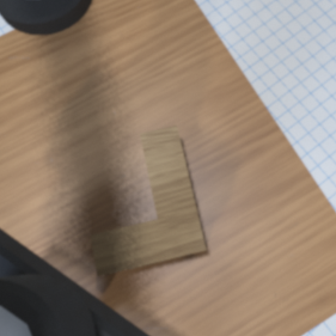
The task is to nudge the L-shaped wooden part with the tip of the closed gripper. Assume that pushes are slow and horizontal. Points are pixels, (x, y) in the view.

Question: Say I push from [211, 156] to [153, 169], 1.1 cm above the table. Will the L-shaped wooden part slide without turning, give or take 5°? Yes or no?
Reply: No
